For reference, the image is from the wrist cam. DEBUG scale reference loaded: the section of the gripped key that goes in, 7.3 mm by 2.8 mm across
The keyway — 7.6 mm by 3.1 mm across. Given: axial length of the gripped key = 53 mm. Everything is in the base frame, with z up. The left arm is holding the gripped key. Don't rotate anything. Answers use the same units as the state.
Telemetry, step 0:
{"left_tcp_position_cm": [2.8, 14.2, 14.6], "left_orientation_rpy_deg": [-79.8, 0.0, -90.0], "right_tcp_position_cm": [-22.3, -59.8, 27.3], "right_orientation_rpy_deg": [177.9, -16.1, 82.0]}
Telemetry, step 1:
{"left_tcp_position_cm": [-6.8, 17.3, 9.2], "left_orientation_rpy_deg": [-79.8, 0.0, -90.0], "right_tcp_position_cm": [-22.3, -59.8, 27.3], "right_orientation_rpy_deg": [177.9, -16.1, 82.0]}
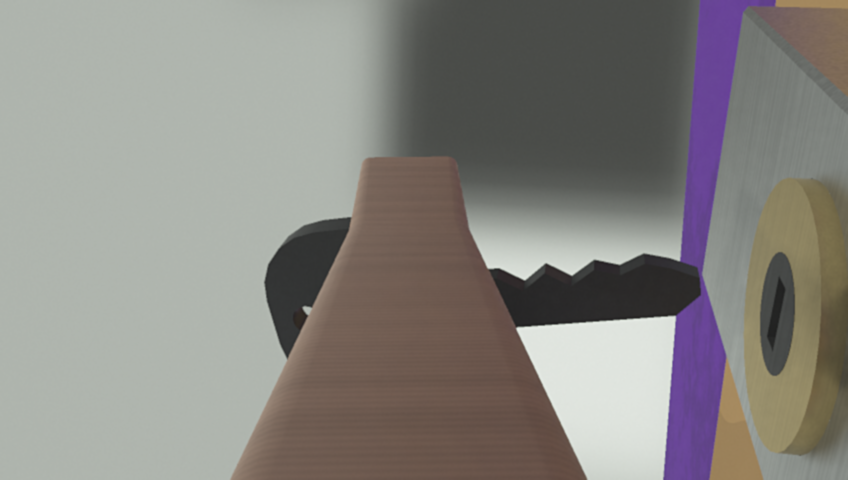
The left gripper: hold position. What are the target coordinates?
[-6.8, 17.3, 9.2]
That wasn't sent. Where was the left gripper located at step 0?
[2.8, 14.2, 14.6]
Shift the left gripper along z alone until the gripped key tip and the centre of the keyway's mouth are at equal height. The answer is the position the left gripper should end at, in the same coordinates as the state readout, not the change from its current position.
[-6.8, 17.3, 8.5]
